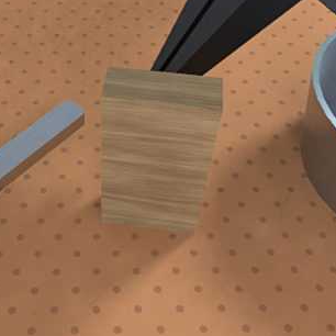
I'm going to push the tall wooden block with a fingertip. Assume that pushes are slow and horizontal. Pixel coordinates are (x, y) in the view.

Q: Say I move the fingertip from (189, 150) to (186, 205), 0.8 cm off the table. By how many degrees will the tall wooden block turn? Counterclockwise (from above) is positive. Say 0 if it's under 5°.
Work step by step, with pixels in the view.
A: In the view, it goes mostly down.
The center of mass is at (155, 158). Projected to the push's height, it's at (150, 204).
The push's line passes right of the center of mass.
Pushing down, right of the center of mass, turns it clockwise.
Answer: -23
